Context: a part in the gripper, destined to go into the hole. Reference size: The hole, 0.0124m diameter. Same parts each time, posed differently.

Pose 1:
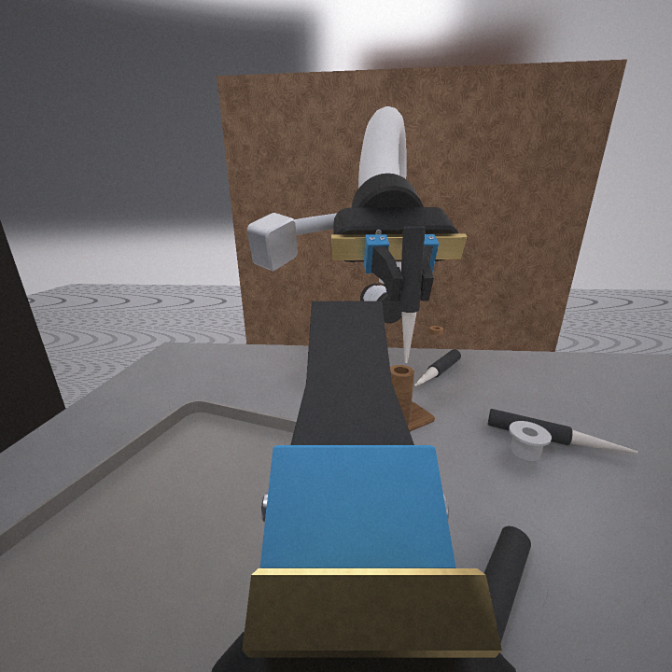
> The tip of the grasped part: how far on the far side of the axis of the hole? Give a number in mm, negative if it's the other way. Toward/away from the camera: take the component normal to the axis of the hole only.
-11
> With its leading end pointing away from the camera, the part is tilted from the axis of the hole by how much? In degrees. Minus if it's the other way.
-2.8

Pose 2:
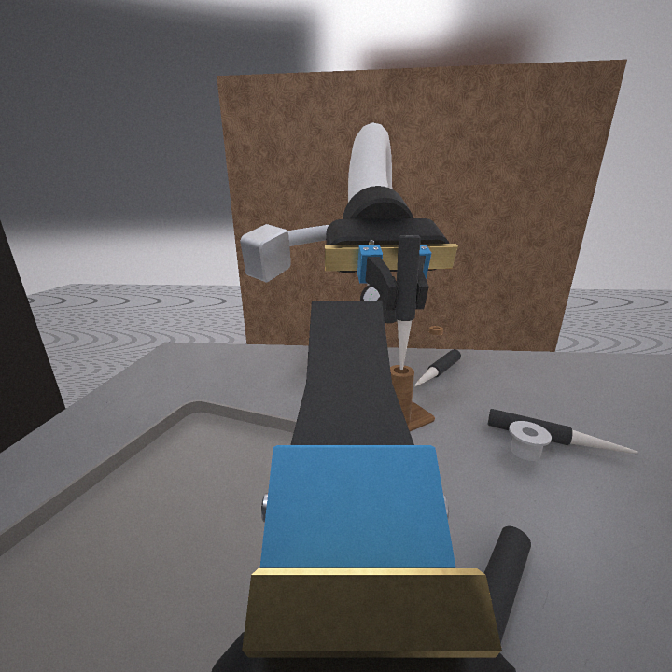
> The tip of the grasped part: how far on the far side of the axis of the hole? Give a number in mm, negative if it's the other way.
-11
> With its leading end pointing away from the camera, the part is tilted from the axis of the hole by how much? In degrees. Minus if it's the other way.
-1.4

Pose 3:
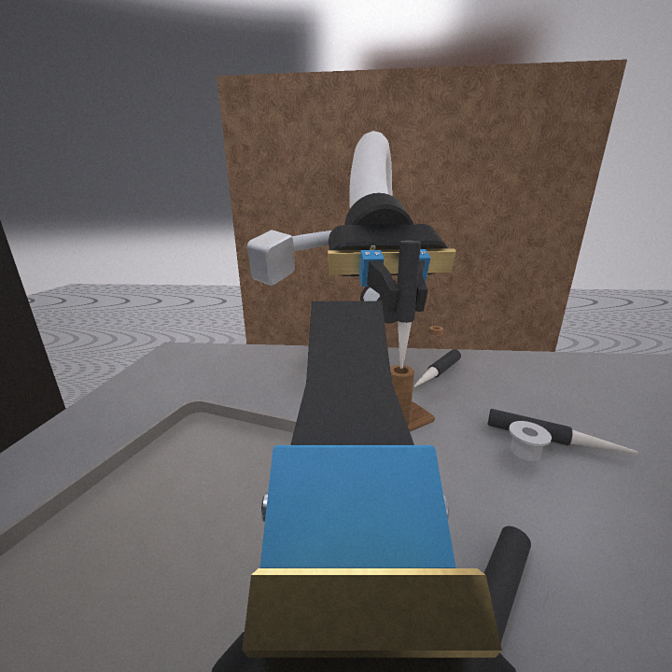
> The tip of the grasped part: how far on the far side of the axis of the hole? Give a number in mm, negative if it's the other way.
0
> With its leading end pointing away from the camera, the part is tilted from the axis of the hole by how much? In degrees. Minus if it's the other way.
0.0

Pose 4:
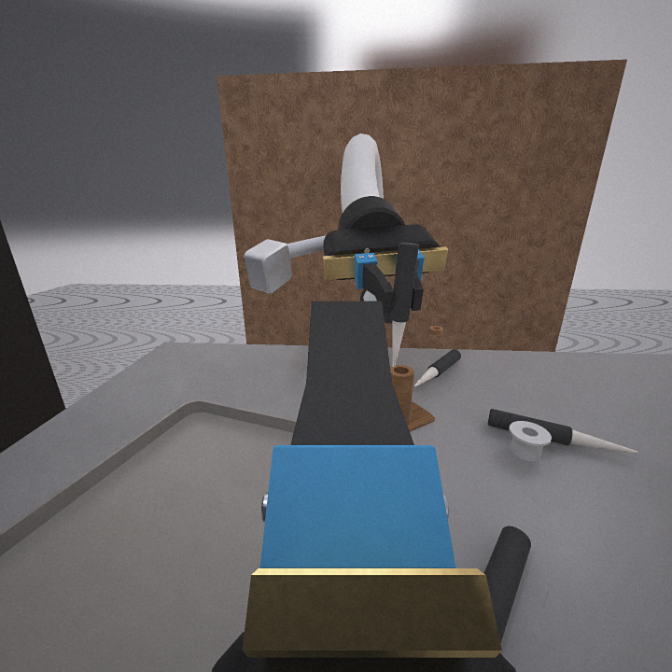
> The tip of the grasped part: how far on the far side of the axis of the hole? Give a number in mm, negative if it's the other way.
6

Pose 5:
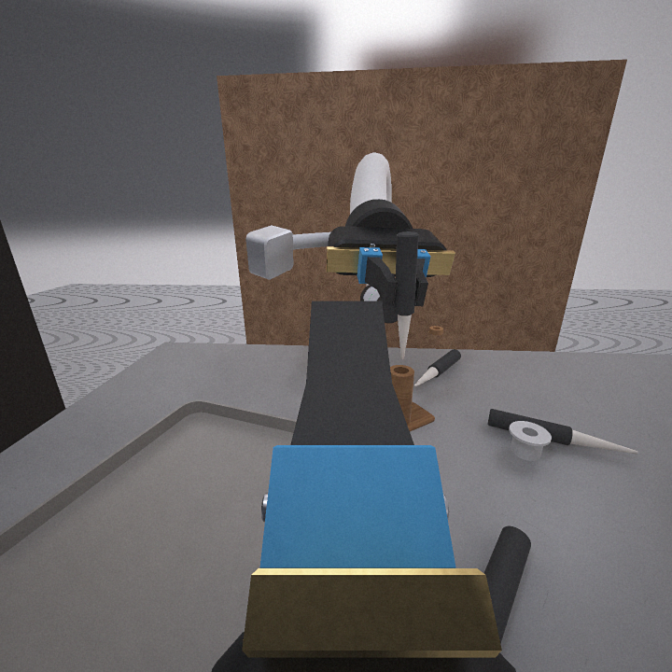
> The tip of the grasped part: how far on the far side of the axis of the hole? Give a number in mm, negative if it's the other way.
4
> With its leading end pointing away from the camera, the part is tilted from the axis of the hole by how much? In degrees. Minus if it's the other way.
6.6

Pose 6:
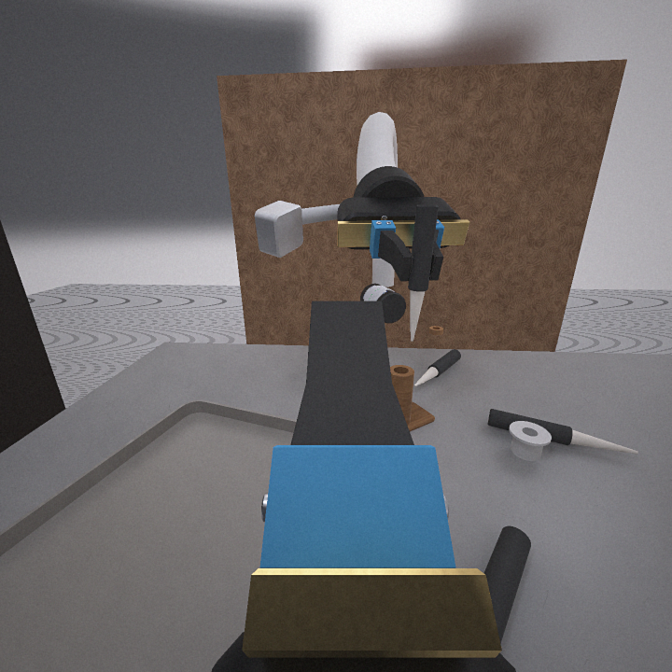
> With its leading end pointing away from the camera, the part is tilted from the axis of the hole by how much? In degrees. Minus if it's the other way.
-0.4

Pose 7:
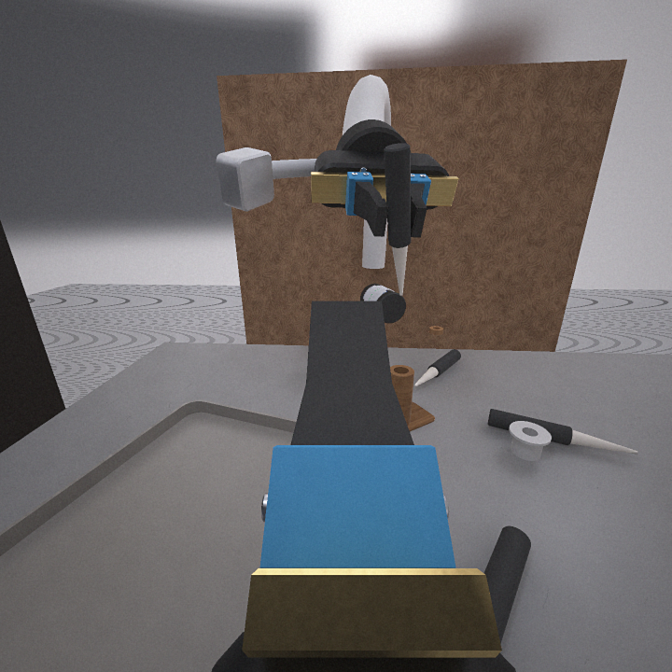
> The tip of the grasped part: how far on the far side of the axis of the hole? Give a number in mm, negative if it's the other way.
-1
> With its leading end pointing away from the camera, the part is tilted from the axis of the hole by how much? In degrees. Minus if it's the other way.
20.1

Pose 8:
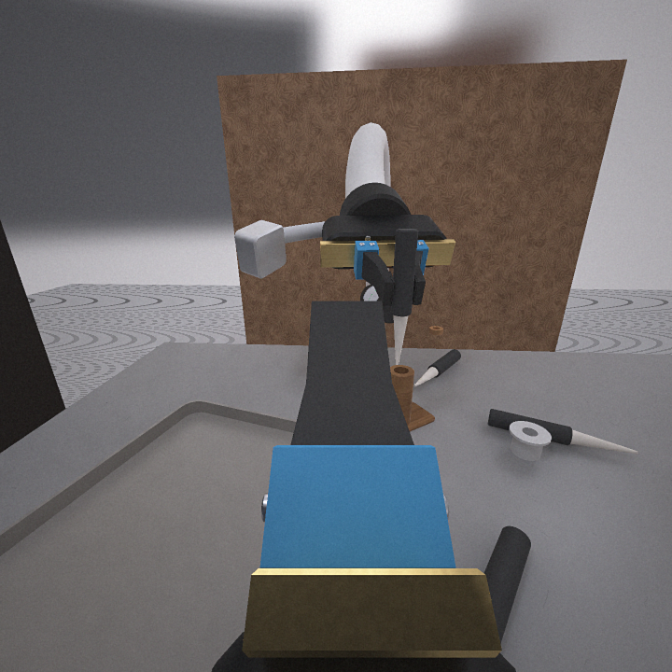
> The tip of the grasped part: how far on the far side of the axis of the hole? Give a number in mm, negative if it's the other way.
-13
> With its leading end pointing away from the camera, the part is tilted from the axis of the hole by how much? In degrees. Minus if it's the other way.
0.9
